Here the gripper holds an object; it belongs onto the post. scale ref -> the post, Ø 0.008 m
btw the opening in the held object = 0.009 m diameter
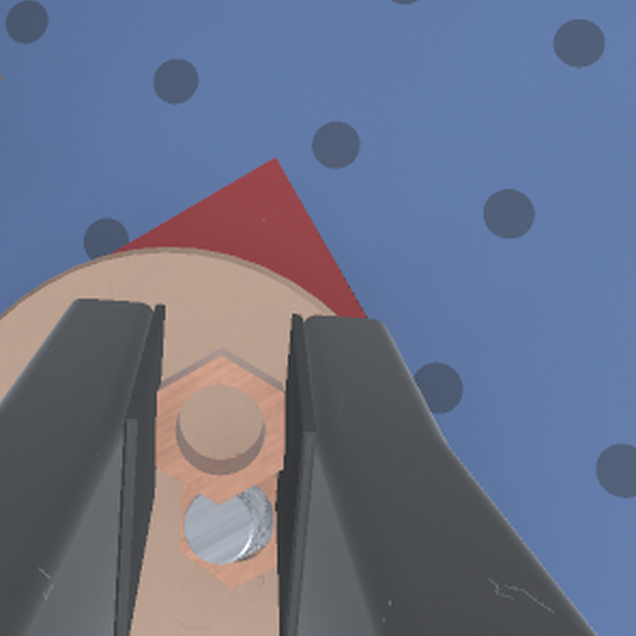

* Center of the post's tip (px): [217, 525]
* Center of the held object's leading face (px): [221, 416]
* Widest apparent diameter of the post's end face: 76 px
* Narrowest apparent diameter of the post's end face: 69 px
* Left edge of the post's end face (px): [183, 525]
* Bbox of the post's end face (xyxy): [183, 488, 252, 564]
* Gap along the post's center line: 2.3 mm
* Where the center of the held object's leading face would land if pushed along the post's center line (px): [226, 417]
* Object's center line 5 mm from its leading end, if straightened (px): [208, 416]
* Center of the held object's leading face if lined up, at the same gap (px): [212, 527]

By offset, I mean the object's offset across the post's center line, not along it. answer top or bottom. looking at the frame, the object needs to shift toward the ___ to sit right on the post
bottom

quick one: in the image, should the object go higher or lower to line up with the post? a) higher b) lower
b

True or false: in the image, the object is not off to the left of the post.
True

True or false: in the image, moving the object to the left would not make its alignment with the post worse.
True

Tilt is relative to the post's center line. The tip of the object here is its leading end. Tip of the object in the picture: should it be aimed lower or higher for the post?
lower

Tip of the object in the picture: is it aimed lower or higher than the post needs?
higher

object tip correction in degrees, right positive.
14
